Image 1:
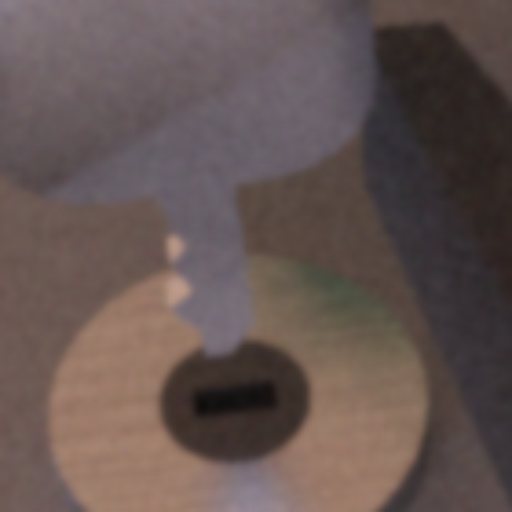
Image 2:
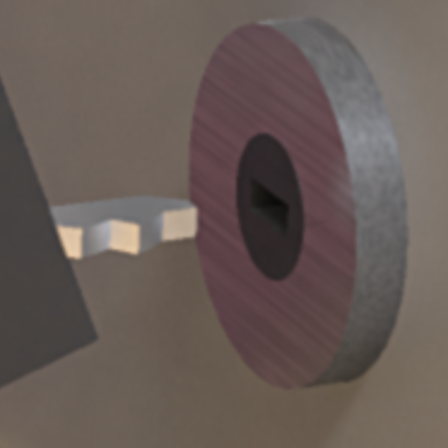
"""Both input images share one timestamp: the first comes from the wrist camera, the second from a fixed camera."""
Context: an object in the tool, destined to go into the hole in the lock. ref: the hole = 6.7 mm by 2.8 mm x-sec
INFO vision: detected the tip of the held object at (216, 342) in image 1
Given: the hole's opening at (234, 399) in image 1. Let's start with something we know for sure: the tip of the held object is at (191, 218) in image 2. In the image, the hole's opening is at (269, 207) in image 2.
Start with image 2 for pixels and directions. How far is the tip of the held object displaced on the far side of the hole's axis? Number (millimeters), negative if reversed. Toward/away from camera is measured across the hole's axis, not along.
-1

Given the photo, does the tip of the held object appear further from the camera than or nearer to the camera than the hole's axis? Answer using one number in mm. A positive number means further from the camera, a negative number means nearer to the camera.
-1
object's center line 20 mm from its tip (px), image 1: (185, 162)
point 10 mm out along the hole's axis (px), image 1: (220, 319)
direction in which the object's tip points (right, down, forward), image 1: [0.17, 0.75, 0.64]
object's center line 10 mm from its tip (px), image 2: (80, 232)
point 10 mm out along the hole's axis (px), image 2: (161, 221)
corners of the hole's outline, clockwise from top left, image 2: (252, 177), (289, 205), (287, 237), (250, 209)
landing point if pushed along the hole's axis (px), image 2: (273, 207)
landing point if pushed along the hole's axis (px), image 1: (227, 402)
